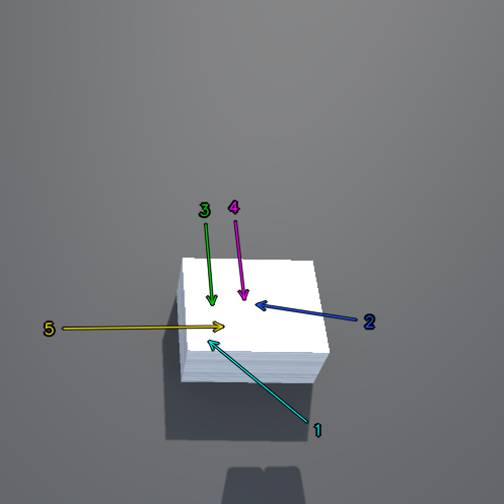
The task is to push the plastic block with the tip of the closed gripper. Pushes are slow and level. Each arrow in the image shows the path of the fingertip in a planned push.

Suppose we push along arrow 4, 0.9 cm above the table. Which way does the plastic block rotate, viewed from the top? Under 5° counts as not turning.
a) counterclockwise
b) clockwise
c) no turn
c
